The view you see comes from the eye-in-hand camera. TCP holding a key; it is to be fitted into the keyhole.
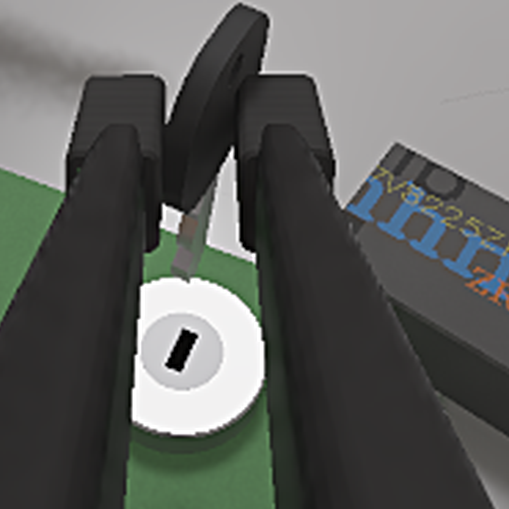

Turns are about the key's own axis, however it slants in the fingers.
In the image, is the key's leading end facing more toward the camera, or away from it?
away

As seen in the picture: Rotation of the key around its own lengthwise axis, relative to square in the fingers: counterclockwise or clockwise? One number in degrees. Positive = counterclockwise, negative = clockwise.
-26
